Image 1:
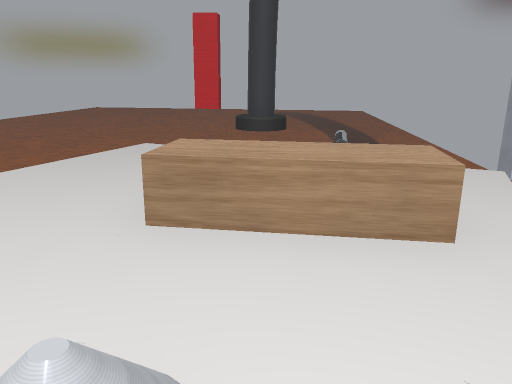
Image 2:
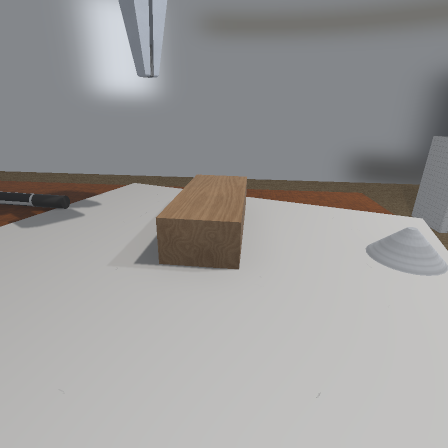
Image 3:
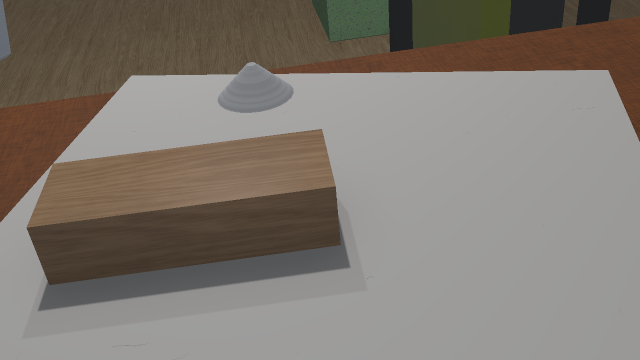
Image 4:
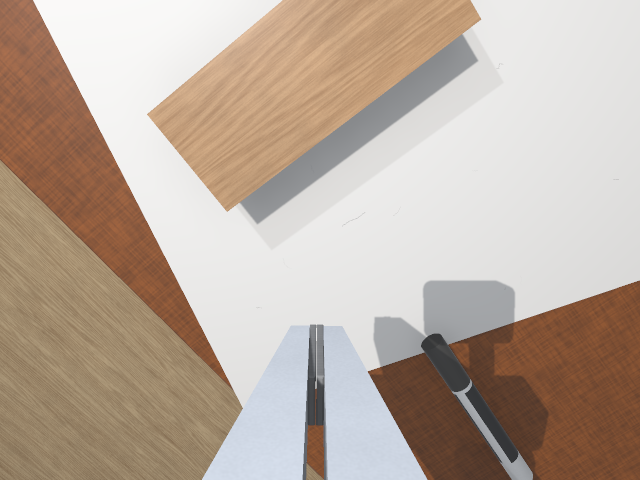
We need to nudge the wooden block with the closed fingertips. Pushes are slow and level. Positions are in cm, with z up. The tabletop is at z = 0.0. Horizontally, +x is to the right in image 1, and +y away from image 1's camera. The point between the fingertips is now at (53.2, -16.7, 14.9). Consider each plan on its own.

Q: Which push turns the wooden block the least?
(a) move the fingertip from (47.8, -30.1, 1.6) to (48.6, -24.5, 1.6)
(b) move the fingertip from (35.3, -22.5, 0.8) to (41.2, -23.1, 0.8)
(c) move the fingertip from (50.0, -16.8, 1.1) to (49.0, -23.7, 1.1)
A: (b)
